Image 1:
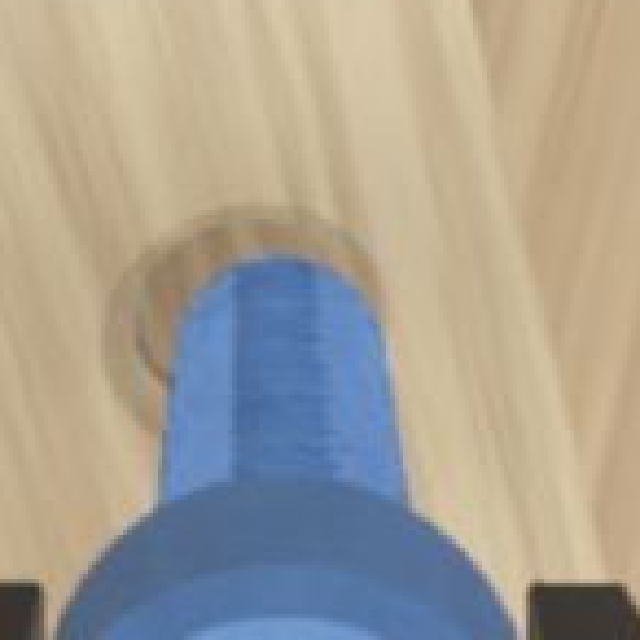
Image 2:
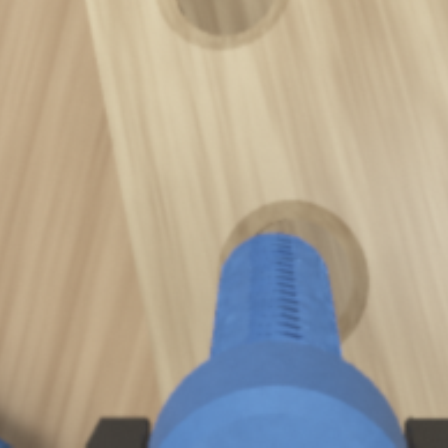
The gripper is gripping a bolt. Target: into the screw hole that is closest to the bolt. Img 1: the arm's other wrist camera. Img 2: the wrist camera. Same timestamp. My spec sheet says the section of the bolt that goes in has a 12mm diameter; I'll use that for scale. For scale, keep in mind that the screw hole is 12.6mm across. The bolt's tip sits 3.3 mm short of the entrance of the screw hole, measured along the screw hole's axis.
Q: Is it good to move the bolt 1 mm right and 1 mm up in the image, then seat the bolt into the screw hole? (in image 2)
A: No. Swing the bolt's rear end 9° left and 17° up in the image, pivoting on its tip. Then make that move, and guide it straight in.
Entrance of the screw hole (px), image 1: [246, 332]
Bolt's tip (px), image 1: [280, 357]
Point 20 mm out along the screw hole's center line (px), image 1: [311, 589]
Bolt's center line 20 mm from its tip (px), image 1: [282, 513]
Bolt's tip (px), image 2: [274, 286]
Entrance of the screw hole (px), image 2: [291, 279]
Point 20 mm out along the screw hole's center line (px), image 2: [260, 286]
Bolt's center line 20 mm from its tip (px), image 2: [275, 365]
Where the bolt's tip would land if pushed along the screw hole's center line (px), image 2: [279, 285]
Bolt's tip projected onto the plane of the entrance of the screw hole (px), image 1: [270, 320]
